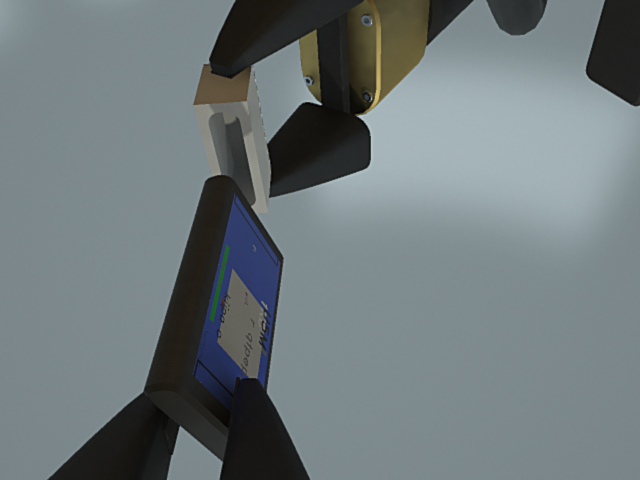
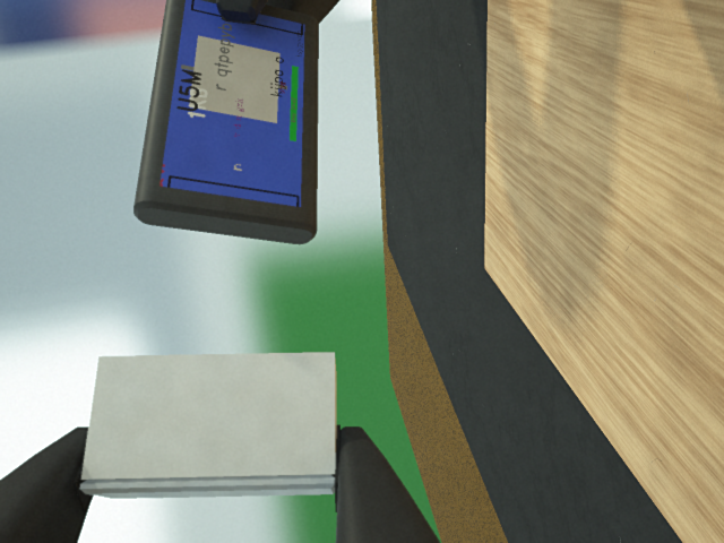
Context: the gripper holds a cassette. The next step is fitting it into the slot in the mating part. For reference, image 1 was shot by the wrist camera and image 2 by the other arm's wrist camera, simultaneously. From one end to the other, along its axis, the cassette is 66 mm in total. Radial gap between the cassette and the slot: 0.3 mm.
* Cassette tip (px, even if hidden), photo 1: (246, 222)
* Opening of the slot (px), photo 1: (233, 163)
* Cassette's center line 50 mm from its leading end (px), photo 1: (217, 368)
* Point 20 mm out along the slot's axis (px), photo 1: (227, 203)
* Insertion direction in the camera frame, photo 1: [-0.01, -0.71, 0.70]
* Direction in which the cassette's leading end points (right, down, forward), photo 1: [0.05, -0.71, 0.70]
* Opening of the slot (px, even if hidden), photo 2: (224, 364)
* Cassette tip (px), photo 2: (227, 227)
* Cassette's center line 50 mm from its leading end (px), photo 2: (241, 56)
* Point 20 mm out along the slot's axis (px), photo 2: (229, 277)
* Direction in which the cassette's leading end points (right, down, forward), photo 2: [0.02, 0.89, -0.45]
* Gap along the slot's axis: 2.90 cm
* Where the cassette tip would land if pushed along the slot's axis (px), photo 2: (219, 356)
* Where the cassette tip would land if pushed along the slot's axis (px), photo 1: (253, 161)

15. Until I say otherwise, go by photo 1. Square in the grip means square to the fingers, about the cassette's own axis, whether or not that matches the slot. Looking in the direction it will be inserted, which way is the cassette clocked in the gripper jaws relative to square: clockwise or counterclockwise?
Counterclockwise

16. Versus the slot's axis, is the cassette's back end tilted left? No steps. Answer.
Yes

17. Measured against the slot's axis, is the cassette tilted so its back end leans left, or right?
Left

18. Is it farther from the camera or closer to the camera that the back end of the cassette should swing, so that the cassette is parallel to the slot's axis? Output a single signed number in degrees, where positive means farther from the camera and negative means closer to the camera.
-1

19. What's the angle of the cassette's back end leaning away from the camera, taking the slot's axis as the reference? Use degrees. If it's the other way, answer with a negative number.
1

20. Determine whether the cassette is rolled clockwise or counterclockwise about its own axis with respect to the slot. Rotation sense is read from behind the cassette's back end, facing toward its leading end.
Counterclockwise

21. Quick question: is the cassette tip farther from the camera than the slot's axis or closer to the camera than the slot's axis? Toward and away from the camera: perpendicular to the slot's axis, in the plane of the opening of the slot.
Closer

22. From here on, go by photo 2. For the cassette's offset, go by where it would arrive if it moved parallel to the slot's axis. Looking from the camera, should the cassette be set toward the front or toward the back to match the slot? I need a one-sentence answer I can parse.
It should be set toward the back.

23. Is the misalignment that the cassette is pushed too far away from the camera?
No

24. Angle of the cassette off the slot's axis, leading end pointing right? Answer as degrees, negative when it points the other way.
-1

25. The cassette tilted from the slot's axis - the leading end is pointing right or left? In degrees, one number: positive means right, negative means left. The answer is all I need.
-1
